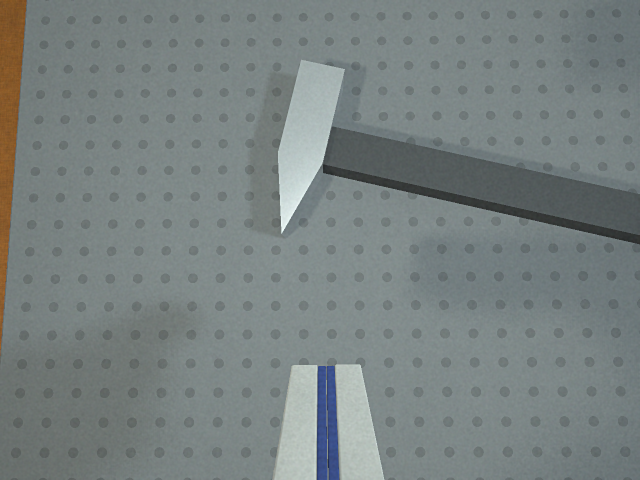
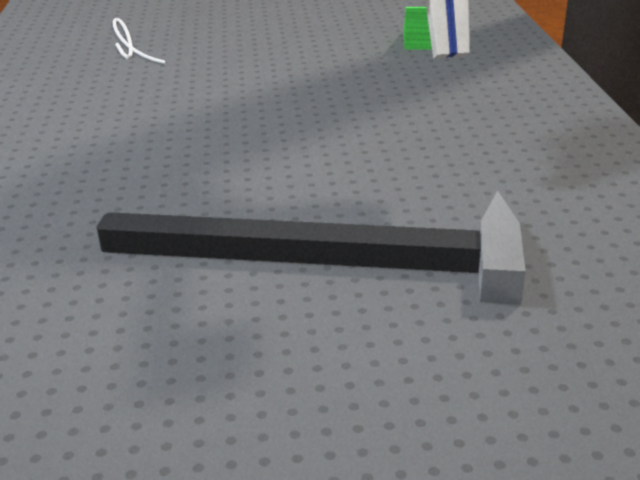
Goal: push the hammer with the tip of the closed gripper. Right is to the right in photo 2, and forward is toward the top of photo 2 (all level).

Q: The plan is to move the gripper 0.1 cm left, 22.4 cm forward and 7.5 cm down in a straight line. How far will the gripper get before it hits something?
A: About 22.6 cm
